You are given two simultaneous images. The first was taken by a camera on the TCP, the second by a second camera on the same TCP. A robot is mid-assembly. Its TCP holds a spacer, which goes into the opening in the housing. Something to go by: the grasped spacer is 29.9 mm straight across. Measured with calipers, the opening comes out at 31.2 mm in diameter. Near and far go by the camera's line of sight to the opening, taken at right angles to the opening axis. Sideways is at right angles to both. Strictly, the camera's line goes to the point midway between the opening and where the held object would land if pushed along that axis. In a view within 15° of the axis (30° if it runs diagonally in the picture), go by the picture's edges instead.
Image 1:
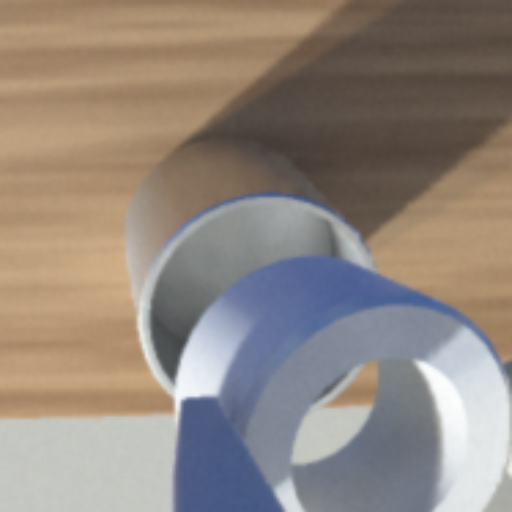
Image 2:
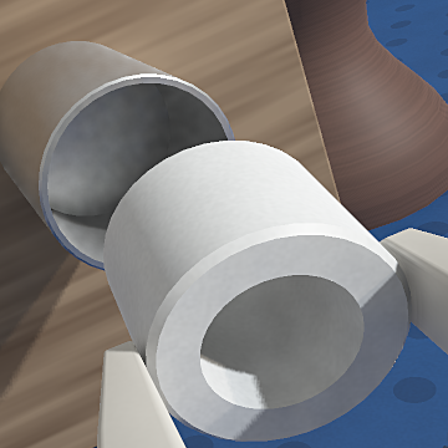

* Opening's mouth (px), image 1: (263, 315)
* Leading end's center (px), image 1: (304, 387)
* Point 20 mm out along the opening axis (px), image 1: (292, 375)
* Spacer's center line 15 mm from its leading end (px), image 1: (355, 430)
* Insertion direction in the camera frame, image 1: [0.07, -0.27, 0.96]
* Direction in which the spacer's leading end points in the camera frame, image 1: [-0.07, -0.14, 0.99]
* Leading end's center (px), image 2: (214, 242)
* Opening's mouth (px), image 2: (140, 177)
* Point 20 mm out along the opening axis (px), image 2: (192, 219)
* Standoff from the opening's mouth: 26.2 mm
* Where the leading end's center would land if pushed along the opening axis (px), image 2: (142, 184)
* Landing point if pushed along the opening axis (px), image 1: (264, 307)

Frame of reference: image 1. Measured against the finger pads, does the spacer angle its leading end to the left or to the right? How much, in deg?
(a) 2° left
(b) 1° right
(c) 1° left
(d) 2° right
a

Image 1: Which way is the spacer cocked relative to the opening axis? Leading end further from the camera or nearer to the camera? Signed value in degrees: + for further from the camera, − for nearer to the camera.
3

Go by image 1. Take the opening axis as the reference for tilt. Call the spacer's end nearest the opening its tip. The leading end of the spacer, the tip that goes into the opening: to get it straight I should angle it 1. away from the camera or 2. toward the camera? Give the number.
2

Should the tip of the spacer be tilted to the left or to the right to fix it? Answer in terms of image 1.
The tip should be tilted to the right.

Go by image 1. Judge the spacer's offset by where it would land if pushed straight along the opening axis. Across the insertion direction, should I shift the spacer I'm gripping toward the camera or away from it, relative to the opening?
I should shift it away from the camera.

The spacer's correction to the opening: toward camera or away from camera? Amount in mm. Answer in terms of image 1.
Away from camera, 1.0 mm.
